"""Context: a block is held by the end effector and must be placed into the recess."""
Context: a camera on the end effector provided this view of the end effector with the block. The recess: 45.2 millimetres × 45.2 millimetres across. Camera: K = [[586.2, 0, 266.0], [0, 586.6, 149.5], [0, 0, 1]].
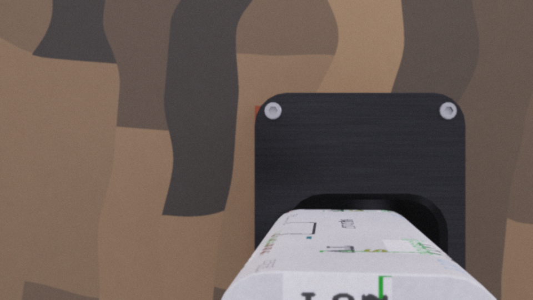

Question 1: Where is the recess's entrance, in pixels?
(366, 275)
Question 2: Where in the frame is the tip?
(341, 280)
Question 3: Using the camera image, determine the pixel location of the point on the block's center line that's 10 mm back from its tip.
(342, 288)
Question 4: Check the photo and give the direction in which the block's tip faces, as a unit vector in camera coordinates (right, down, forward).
[0.10, 0.00, 0.99]
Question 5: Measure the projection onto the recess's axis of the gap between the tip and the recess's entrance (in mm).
3.4 mm
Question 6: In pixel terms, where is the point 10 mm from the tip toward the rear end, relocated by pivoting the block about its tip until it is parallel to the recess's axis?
(346, 288)
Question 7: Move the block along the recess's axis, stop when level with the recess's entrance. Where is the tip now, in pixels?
(340, 278)
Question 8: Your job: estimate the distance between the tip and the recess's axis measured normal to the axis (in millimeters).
7.8 mm
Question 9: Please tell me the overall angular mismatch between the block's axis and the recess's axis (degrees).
6°
